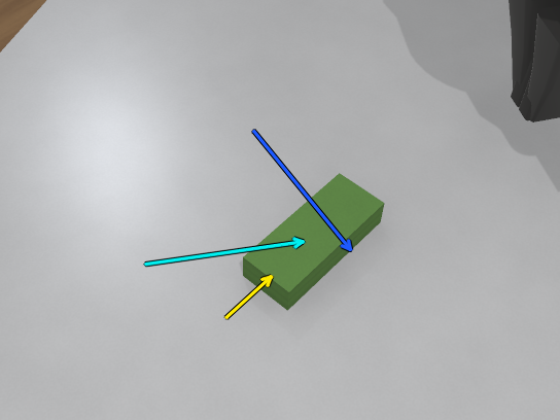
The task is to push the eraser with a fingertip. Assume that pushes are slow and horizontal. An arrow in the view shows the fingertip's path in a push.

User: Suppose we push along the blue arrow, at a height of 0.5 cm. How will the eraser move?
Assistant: It slides, and turns clockwise by about 60° (seen from above).
